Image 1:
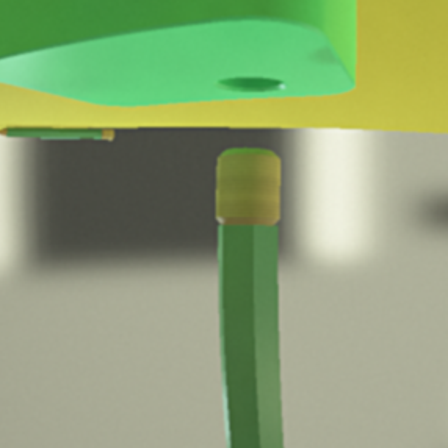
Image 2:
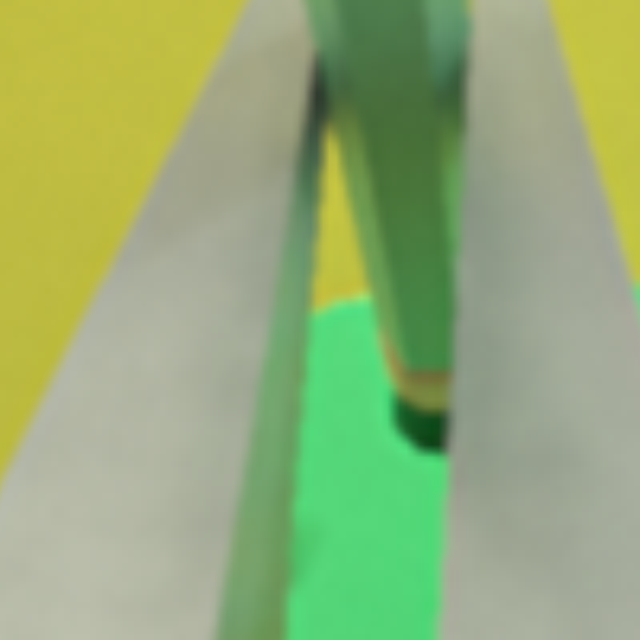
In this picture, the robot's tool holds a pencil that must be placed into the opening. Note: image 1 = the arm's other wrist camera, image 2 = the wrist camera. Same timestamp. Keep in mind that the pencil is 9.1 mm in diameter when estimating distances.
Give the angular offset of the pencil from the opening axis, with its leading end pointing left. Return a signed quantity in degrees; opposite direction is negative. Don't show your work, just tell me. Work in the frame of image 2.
-1
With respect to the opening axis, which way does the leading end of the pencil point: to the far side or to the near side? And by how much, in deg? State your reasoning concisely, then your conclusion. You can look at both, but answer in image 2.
If it were straight, the pencil would be seen about 23° from end-on
It's seen about 17° from end-on
Its back end leans 23 - 17 = 6° to the near side, so its leading end points to the far side
Answer: far side, 6°
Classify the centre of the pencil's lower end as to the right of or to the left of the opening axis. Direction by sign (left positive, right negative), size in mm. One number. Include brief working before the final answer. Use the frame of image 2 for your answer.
Leading end at (438, 361), opening at (442, 404)
Gap along the axis ≈ 9.8 mm
Pushed straight in, it lands at (442, 404)
Its miss has a component of 0.0 px right
Scale that way ≈ 11.14 px/mm
Offset = 0.0 / 11.14 = 0.0 mm
Answer: 0.0
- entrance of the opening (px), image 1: (250, 85)
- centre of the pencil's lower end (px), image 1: (249, 152)
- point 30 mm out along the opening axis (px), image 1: (251, 292)
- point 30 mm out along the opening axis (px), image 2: (429, 257)
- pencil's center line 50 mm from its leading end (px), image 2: (405, 133)
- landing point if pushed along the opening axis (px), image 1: (250, 85)
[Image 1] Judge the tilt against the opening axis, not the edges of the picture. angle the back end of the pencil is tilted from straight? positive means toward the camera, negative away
+7°
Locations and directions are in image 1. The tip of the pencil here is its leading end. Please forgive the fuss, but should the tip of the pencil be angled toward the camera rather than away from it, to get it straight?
Yes
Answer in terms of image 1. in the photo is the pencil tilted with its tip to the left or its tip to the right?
right
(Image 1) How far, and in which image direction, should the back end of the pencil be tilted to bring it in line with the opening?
2° to the right
